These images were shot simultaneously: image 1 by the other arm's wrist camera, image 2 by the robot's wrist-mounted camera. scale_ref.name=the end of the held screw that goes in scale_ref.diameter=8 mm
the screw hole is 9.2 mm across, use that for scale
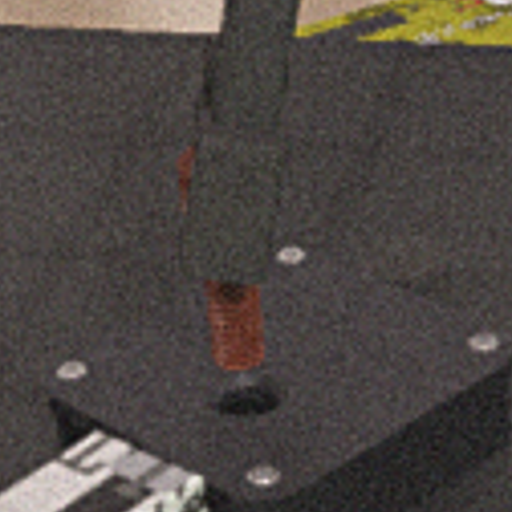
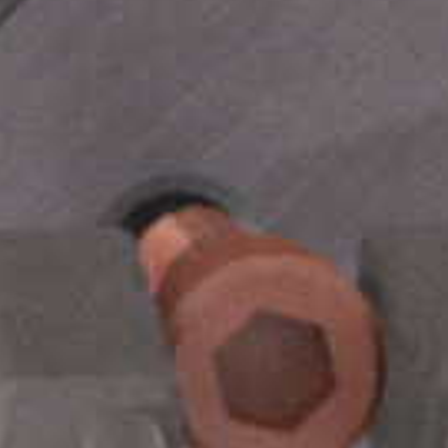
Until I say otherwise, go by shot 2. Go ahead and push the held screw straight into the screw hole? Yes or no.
No. Move the held screw 0.9 mm toward the bottom of the picture. Then slide it straight in.
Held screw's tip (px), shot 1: [238, 357]
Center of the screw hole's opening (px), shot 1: [247, 394]
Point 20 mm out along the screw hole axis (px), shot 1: [238, 277]
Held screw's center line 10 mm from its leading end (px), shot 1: [233, 298]
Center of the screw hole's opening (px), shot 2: [180, 264]
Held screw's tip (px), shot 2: [194, 267]
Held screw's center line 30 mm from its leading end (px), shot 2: [266, 361]
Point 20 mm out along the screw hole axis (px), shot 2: [223, 321]
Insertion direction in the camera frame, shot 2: [-0.01, -0.13, 0.99]
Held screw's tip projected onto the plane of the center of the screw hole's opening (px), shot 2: [181, 250]
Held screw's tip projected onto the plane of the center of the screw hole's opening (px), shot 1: [241, 395]
